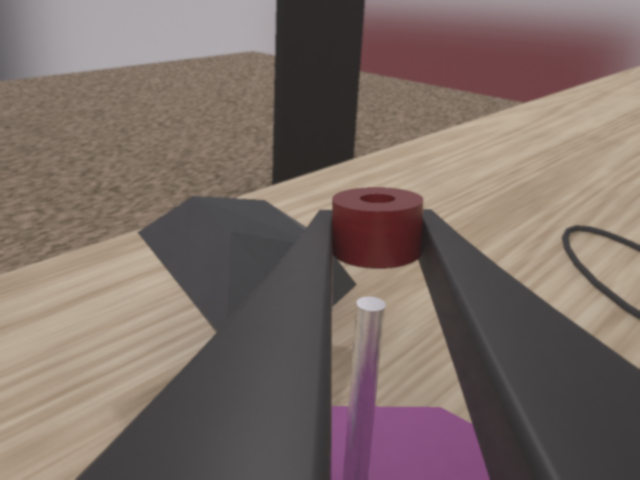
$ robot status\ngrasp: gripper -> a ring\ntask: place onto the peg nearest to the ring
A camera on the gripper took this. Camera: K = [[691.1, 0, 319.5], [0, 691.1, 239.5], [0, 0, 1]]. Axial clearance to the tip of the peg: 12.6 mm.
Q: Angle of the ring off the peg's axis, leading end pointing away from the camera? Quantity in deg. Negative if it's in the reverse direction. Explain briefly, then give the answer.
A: If it were straight, the ring would be seen about 65° from end-on
It's seen about 70° from end-on
Its back end leans 70 - 65 = 5° further from the camera, so its leading end points nearer to the camera
So: -5
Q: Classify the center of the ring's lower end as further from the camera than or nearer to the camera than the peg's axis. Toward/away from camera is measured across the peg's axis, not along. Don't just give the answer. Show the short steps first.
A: Leading end at [376, 253], peg at [371, 303]
Gap along the axis ≈ 12.6 mm
Pushed straight on, it lands at [371, 306]
Its miss has a component of 3.2 px nearer to the camera
Scale that way ≈ 2.26 px/mm
Offset = 3.2 / 2.26 = 1.4 mm
So: Nearer
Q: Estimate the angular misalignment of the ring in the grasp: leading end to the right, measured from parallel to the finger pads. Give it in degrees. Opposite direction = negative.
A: 0
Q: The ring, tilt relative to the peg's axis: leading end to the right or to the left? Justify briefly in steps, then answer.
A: Leading end at [376, 253]
10 mm back along its center line: [377, 206]
If it were straight, that would be at [380, 208]
The difference has a component of 3.4 px to the left
At about 4.99 px/mm, that's 3.4 / 4.99 = 0.7 mm
Its back end leans asin(0.7 / 10) = 4° that way, so its leading end points to the right
So: Right
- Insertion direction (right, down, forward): [-0.05, 0.91, 0.40]
